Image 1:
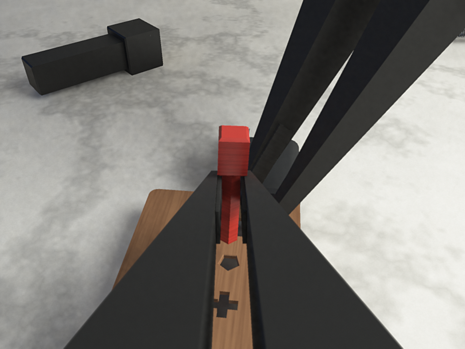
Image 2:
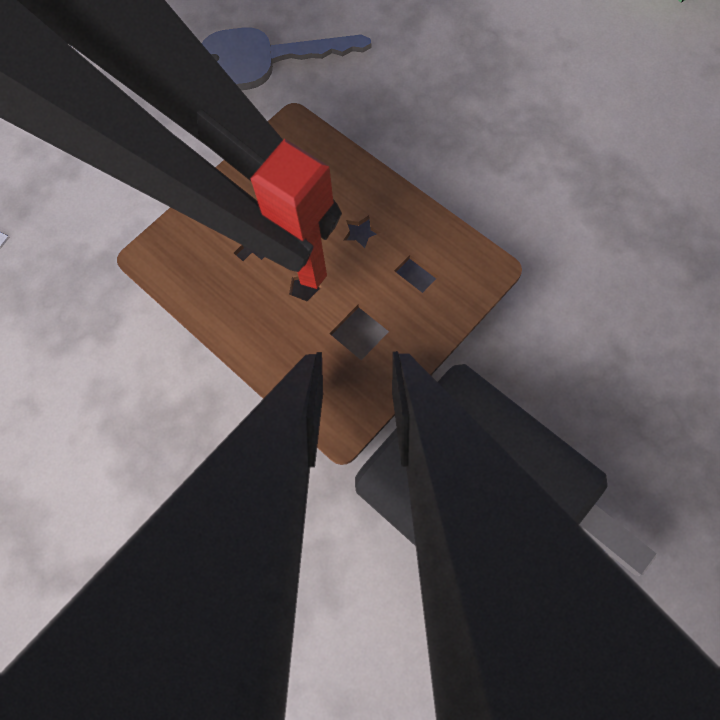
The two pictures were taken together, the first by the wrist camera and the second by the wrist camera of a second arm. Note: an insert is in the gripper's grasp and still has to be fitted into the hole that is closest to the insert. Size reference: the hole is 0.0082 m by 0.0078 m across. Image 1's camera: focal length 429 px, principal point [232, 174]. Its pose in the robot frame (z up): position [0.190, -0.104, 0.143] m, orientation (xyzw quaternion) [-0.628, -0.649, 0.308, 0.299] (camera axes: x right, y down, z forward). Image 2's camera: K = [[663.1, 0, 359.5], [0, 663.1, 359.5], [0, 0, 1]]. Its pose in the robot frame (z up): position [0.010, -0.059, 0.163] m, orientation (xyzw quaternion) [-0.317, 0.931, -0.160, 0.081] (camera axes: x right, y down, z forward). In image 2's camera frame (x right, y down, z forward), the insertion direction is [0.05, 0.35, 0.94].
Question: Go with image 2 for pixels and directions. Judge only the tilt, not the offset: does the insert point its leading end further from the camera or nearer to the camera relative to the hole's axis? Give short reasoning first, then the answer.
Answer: Leading end at [312, 276]
30 mm back along its center line: [300, 218]
If it were straight, that would be at [295, 209]
The difference has a component of 10.3 px nearer to the camera
At about 4.1 px/mm, that's 10.3 / 4.1 = 2.5 mm
Its tail end leans asin(2.5 / 30) = 5° that way, so its leading end points further from the camera
Answer: further
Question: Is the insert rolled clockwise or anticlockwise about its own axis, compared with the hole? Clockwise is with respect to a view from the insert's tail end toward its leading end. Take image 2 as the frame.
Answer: anticlockwise
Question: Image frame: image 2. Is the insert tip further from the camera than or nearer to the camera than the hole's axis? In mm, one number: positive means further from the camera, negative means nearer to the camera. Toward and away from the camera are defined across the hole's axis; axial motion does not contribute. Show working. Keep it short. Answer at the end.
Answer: Image 2: leading end at [312, 276], hole at [304, 286]
Image 1: leading end at [228, 238], hole at [228, 261]
Let g be the gap along the axis, d the offset away from image 2's camera, and s the offset to the right in image 2
s ≈ 2.7 mm
In image 2 it looks 1.8 mm out along the axis: 0.47 g + 0.88 d - 0.01 s = 1.8
In image 1 it looks 9.2 mm out along the axis: 0.63 g - 0.6 d + 0.49 s = 9.2
Solving: g = 9.6 mm, d = -3.1 mm
Answer: -3.1
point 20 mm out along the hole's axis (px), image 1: [228, 227]
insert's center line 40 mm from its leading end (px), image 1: [232, 153]
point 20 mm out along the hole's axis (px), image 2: [293, 248]
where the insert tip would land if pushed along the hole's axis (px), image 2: [316, 293]
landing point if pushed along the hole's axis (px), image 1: [228, 254]
